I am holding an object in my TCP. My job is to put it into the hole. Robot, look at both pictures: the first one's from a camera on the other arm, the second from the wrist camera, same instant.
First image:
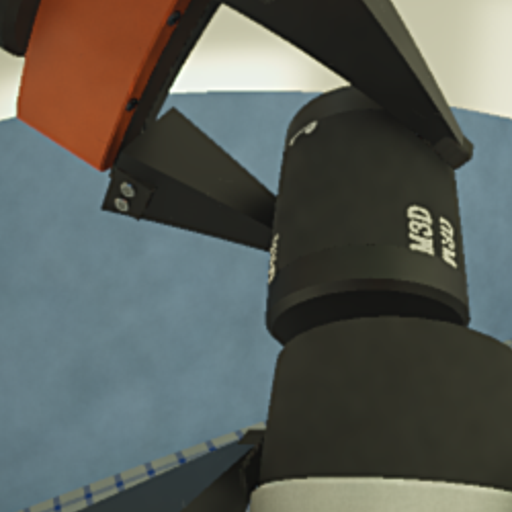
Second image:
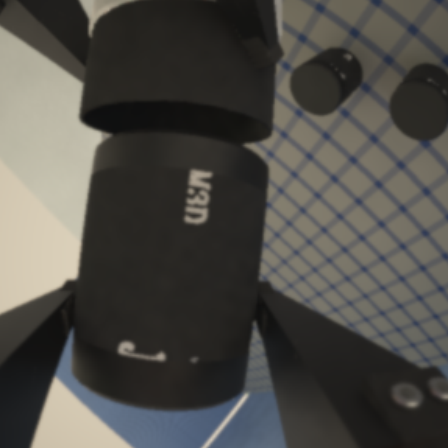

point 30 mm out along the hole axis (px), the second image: [168, 207]
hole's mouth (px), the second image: [175, 127]
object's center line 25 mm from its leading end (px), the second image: [173, 231]
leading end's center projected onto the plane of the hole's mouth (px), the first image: [364, 374]
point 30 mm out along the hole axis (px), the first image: [407, 293]
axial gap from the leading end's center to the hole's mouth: 12.9 mm
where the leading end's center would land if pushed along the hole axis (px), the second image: [185, 121]
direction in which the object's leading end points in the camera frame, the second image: [0.11, -0.99, 0.02]
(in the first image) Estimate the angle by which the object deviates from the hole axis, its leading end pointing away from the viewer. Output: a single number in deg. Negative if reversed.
6.9
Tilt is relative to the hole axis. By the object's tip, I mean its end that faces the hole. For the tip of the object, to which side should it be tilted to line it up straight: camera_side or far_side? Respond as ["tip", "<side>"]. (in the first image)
["tip", "camera_side"]
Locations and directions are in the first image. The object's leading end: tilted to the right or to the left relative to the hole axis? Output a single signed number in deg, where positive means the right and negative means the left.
5.8
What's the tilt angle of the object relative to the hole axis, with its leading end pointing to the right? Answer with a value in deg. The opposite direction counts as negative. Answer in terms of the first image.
5.8
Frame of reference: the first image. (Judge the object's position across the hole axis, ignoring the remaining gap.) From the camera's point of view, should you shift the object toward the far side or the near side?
The far side
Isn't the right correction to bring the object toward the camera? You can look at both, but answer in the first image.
No
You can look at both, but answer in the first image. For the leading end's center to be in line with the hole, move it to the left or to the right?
right
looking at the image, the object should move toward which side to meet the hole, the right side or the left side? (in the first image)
the right side
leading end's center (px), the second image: [182, 158]
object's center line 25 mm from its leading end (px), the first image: [367, 258]
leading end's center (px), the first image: [368, 333]
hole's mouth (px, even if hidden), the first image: [402, 382]
